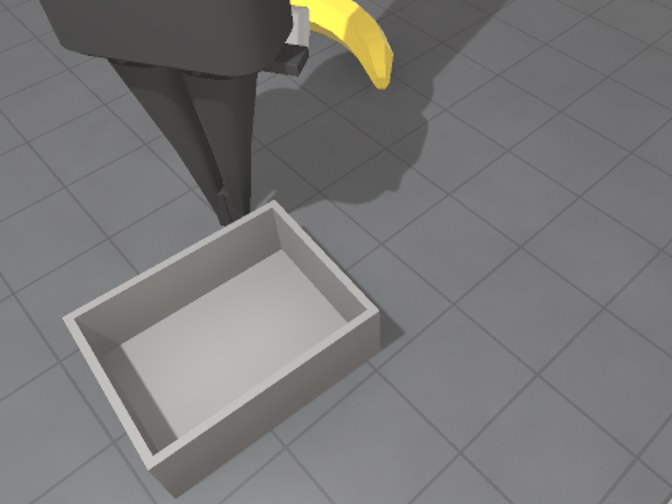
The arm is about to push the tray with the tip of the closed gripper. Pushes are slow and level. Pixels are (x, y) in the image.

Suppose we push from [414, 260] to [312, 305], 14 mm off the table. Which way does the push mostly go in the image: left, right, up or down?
left

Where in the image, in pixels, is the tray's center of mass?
[231, 340]

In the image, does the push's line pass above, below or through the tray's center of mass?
Through it

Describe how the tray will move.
It slides along with almost no turn.
